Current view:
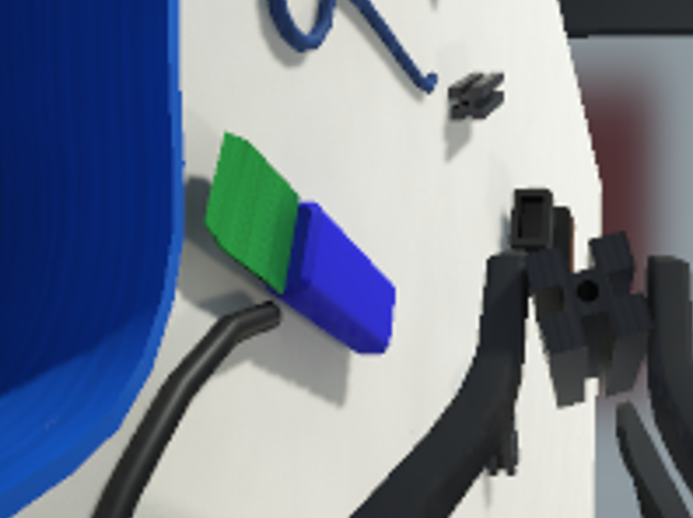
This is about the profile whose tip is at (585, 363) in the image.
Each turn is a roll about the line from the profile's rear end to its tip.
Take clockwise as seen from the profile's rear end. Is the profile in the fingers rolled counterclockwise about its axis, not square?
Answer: Yes
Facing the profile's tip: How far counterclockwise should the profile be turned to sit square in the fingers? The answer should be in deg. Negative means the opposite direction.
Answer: 16
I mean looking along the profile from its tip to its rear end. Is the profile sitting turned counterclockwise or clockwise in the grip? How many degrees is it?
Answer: 16° clockwise
